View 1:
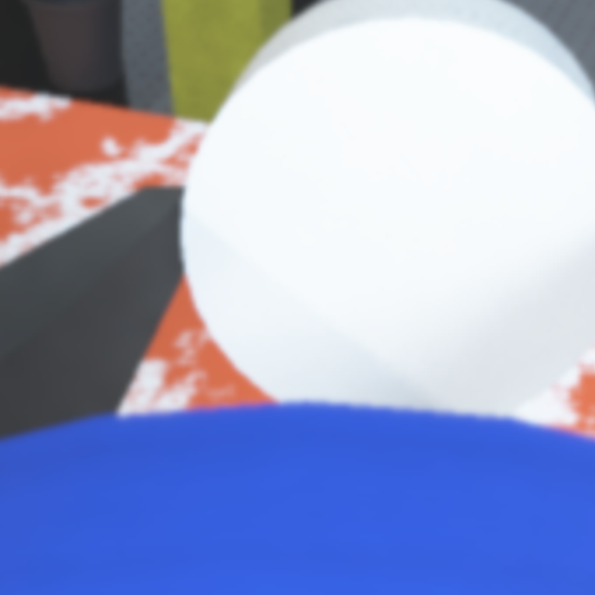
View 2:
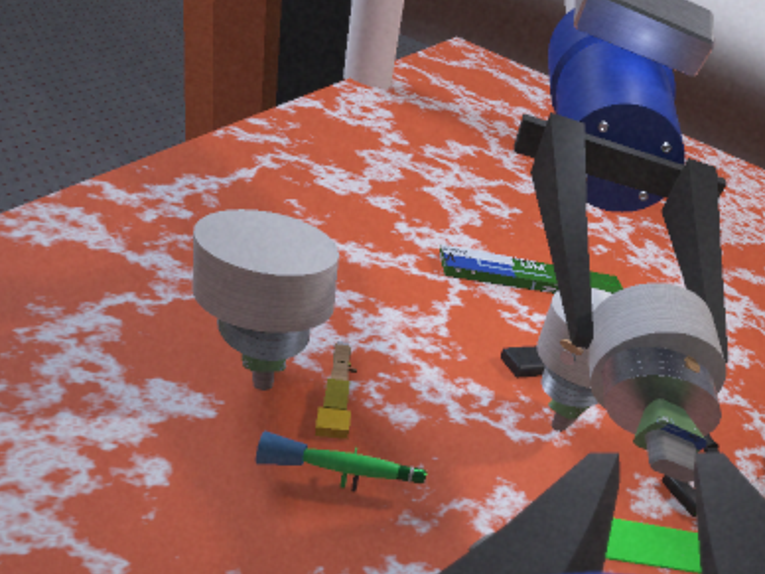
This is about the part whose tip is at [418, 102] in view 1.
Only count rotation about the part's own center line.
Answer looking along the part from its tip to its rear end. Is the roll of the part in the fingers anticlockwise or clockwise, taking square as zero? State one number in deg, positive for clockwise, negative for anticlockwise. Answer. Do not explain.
+19.3
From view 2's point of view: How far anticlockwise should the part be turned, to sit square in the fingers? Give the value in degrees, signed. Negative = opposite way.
+19.3
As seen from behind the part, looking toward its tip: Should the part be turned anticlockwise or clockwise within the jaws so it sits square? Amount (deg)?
19.3° clockwise
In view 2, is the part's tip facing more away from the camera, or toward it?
Toward
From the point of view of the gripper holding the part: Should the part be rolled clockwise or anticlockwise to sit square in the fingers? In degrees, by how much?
19.3° clockwise
